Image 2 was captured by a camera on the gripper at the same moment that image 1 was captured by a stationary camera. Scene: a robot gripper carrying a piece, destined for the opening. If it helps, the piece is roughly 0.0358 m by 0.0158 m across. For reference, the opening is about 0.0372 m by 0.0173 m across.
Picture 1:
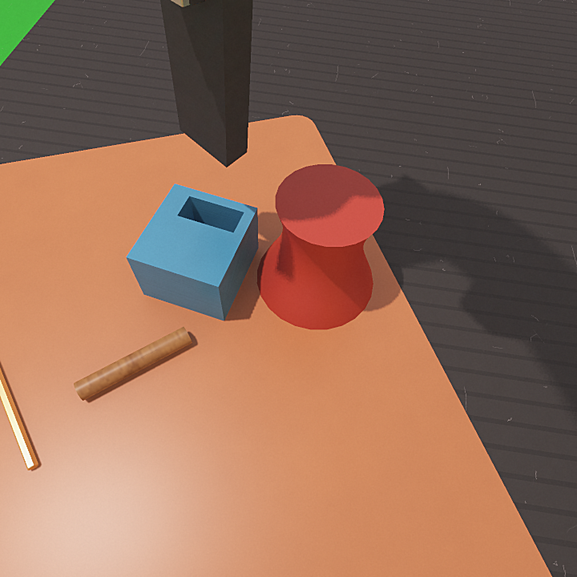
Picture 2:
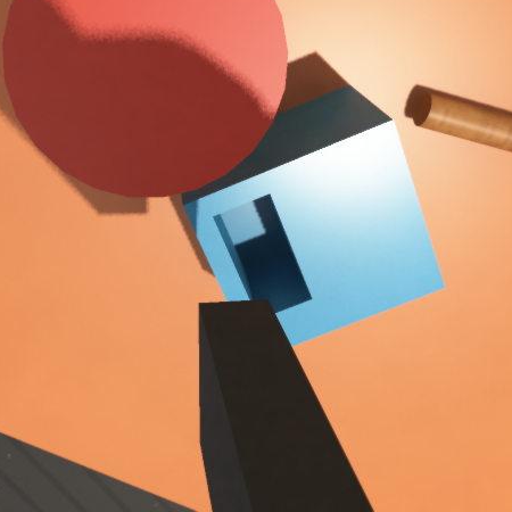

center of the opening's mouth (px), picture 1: (210, 213)
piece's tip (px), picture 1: (213, 141)
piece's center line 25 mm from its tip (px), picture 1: (211, 104)
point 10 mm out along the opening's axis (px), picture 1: (209, 202)
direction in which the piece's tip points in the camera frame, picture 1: [-0.11, 0.41, 0.90]
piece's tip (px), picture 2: (233, 372)
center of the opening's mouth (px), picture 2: (264, 259)
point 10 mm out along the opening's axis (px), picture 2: (269, 276)
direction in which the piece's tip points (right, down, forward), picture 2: [-0.11, -0.25, 0.96]
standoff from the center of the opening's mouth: 44 mm
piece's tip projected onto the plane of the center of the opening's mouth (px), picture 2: (215, 279)
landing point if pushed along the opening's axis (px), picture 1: (220, 196)
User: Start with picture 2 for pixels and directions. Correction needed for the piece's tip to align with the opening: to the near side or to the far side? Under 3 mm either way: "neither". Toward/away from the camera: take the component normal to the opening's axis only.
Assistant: neither
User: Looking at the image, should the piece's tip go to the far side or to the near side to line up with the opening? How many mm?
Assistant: 2 mm to the near side
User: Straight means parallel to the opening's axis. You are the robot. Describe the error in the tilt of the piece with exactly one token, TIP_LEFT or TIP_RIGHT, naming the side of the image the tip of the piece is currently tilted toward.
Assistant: TIP_LEFT
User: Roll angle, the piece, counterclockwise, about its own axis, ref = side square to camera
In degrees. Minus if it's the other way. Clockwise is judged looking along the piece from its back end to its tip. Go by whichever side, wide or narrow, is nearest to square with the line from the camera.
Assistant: -15
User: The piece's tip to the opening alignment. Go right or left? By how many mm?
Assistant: 15 mm right
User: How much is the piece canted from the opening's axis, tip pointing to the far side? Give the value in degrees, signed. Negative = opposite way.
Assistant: 6
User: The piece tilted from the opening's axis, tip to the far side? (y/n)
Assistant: yes
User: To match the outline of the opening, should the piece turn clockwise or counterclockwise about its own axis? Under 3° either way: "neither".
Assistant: counterclockwise
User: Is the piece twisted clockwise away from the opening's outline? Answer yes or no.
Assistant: Yes
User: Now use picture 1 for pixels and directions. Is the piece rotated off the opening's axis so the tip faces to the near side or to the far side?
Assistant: far side
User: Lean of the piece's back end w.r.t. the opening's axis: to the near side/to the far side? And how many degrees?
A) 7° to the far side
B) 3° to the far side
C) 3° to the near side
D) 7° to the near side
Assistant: D
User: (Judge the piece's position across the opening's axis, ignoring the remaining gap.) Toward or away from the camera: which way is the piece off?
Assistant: Away from the camera
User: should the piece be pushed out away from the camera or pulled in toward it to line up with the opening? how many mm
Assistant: pulled in toward the camera, 13 mm
